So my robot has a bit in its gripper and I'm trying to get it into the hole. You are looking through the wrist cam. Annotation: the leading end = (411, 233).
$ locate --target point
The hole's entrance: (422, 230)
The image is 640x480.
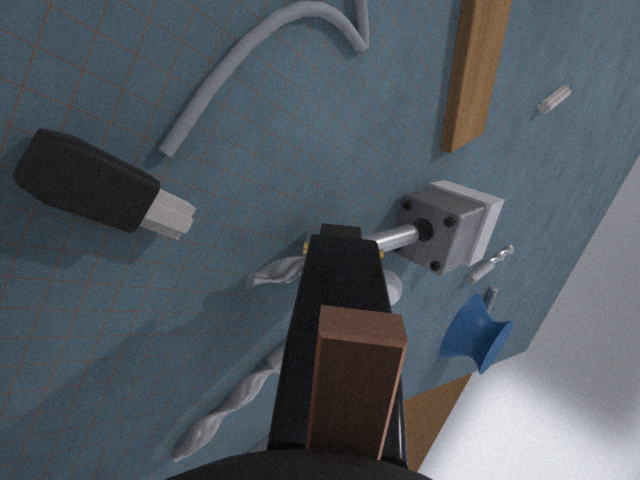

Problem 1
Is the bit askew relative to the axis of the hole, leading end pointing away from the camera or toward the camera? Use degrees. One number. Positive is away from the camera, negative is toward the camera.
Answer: -3

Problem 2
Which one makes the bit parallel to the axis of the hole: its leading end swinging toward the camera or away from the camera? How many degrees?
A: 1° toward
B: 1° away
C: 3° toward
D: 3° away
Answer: D
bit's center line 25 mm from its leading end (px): (382, 241)
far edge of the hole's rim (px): (412, 233)
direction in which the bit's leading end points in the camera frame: [0.79, -0.18, 0.59]
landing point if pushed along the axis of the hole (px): (418, 230)
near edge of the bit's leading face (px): (417, 231)
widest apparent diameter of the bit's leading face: 15 px
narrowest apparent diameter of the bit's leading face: 12 px

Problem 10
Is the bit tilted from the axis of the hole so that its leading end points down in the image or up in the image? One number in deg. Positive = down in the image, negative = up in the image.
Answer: +3

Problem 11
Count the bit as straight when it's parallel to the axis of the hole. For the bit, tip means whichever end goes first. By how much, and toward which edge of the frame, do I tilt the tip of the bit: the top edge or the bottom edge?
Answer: 3° toward the top edge
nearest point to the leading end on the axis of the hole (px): (415, 232)

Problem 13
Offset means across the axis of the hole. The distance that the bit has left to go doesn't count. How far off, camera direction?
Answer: 2.4 mm too far from the camera.

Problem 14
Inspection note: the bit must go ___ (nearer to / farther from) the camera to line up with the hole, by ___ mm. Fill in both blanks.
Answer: Nearer to, 2.4 mm
